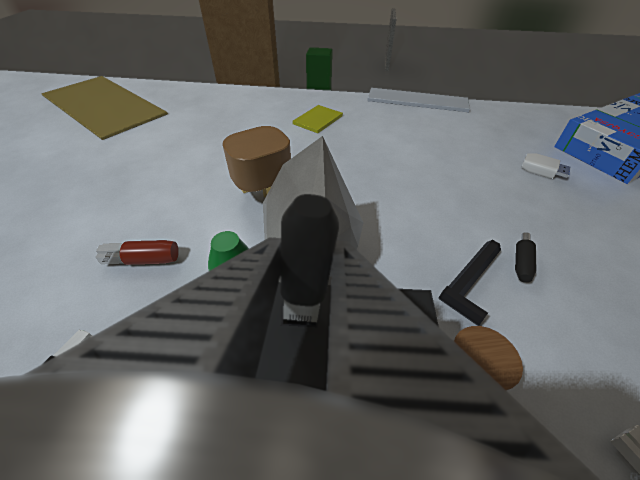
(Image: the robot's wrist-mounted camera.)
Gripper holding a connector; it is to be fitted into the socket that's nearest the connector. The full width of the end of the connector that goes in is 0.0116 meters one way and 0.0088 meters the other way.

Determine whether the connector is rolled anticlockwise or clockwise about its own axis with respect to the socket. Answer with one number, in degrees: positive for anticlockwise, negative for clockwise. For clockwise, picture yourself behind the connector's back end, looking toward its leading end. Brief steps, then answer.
Across its leading end, its midline runs from (284, 310) to (317, 314)
Matched to the socket, that would run from (284, 310) to (317, 314)
So it's rolled about 0°
Answer: 0
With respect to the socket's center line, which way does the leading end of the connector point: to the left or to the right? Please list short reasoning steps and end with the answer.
Leading end at (301, 312)
50 mm back along its center line: (311, 209)
If it were straight, that would be at (293, 206)
The difference has a component of 18.0 px to the right
At about 4.11 px/mm, that's 18.0 / 4.11 = 4.4 mm
Its back end leans asin(4.4 / 50) = 5° that way, so its leading end points to the left
Answer: left
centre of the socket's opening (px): (300, 316)
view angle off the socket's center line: 30 deg
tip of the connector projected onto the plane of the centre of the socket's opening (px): (301, 317)
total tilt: 5 deg
